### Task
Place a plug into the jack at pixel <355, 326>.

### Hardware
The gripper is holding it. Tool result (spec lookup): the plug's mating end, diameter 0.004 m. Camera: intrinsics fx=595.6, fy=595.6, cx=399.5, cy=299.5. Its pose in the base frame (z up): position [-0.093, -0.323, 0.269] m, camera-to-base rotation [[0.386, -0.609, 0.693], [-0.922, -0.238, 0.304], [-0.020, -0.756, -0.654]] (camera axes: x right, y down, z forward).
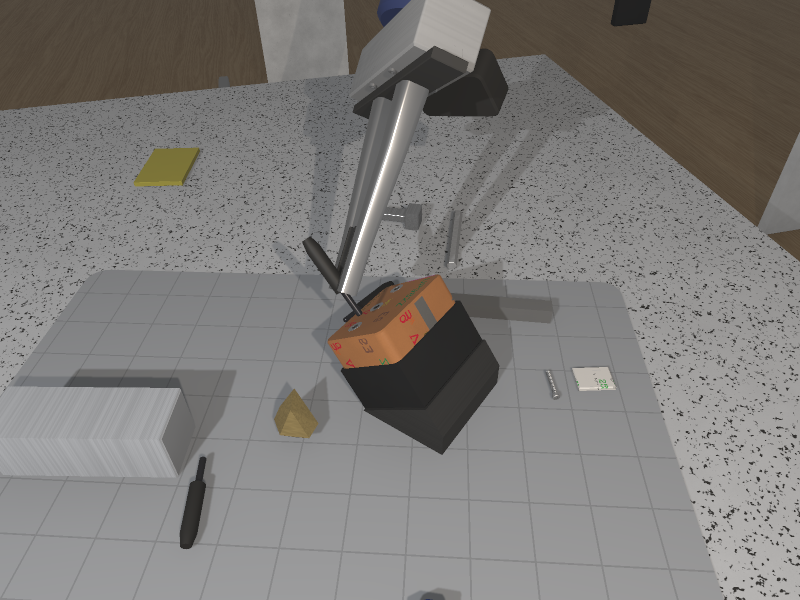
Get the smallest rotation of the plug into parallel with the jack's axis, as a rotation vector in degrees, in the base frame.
[6, -2, 0]
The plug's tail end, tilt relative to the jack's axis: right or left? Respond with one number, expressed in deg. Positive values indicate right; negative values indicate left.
-4
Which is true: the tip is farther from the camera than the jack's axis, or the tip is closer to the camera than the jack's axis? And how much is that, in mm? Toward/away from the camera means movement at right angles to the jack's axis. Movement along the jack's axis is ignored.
Hard to tell from this view: somewhere between 15 mm closer and 5 mm closer. A closer look or another angle would help.
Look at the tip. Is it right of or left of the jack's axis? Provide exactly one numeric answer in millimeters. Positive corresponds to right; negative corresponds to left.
+6
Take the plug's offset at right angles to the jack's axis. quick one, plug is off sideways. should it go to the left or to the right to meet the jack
to the left
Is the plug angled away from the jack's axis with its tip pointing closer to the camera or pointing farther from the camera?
Closer
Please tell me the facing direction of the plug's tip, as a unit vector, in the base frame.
[-0.15, -0.65, -0.74]
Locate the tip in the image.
[360, 314]
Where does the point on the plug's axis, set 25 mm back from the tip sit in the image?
[335, 280]
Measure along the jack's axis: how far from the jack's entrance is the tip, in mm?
7 mm
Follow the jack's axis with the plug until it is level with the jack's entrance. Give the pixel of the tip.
[366, 324]
